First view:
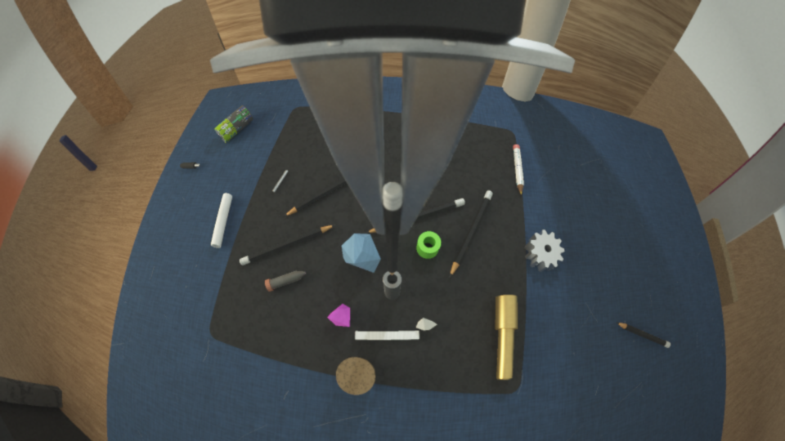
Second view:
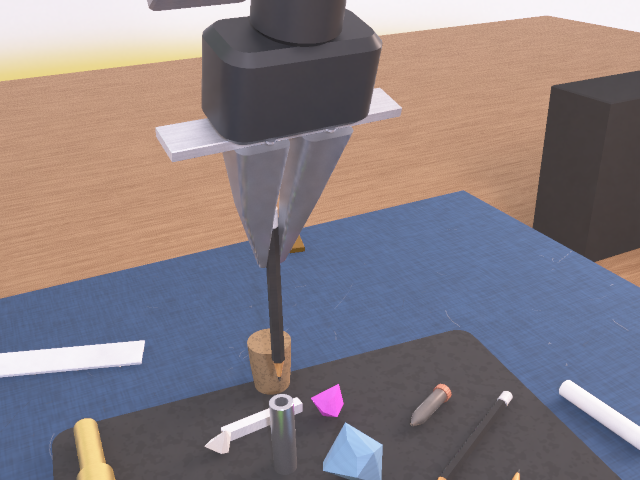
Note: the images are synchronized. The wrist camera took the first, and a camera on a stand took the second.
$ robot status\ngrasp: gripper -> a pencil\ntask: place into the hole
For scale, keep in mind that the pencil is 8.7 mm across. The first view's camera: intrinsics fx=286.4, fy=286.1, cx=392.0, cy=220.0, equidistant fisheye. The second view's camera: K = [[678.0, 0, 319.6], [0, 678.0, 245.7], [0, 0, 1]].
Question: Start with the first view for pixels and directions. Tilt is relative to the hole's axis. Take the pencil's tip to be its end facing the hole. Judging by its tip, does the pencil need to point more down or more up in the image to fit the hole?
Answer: up
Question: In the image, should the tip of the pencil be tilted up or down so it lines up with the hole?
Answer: up
